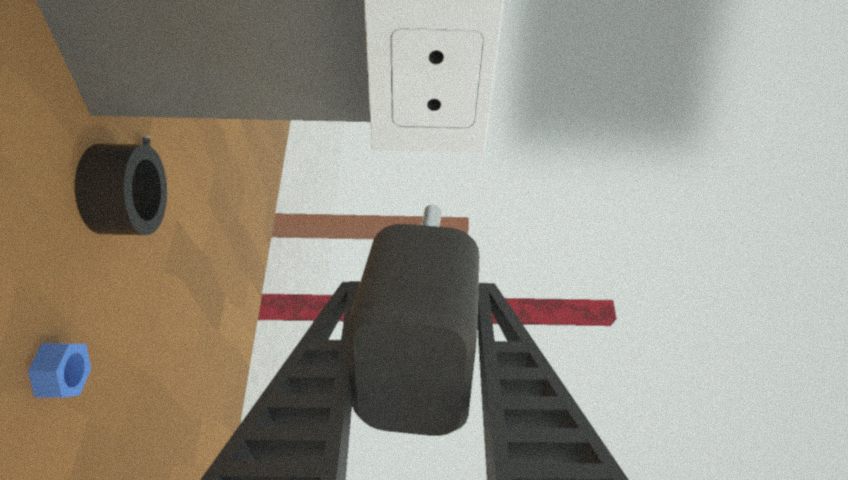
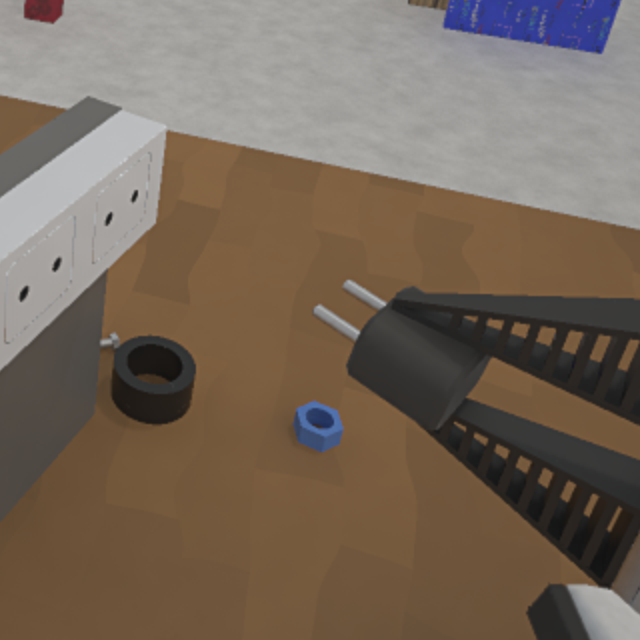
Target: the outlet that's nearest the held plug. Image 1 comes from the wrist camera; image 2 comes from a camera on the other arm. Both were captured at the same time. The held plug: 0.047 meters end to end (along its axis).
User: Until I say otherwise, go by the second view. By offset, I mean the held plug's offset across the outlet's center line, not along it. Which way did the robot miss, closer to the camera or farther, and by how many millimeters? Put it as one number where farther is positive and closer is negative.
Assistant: +1 mm
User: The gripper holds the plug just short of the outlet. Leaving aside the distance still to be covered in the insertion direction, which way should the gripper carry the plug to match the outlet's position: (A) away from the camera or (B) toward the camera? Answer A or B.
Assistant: B
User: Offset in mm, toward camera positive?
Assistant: -1 mm
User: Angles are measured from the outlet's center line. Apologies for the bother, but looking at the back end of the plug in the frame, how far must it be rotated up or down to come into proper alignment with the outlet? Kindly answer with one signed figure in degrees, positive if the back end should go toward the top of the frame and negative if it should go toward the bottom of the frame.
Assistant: +11°
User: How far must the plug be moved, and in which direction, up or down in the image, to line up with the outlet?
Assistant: 2 mm up
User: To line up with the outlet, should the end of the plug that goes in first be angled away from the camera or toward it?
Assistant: toward
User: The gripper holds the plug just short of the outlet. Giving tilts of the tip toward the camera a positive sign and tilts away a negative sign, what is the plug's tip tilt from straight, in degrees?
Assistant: -5°
